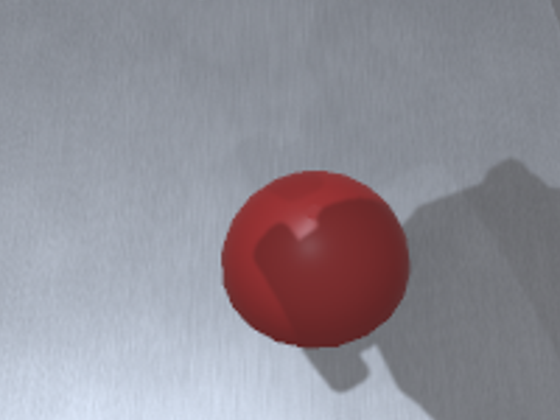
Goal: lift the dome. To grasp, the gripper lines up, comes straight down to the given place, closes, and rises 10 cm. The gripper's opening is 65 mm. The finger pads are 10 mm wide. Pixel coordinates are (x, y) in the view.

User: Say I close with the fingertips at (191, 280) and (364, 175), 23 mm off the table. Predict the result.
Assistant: It slips out of the fingers as they lift.
